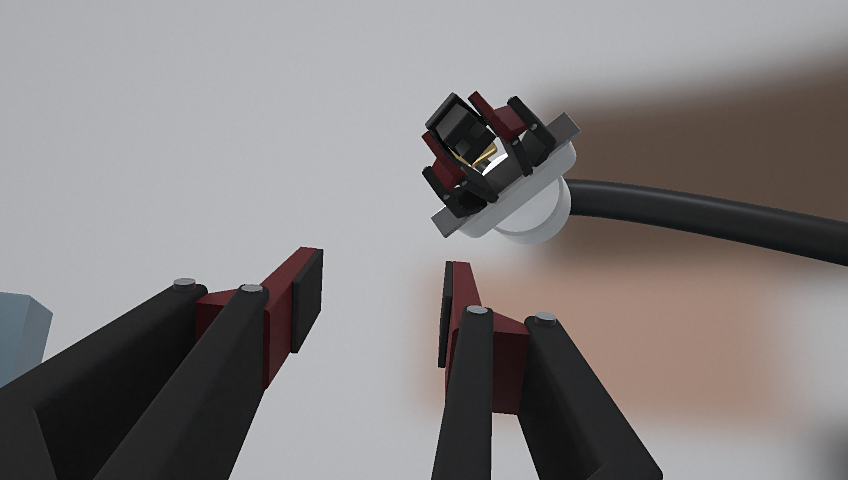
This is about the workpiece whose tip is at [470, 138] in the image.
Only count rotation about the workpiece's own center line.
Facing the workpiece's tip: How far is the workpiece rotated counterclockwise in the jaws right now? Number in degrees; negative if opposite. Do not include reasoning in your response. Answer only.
10
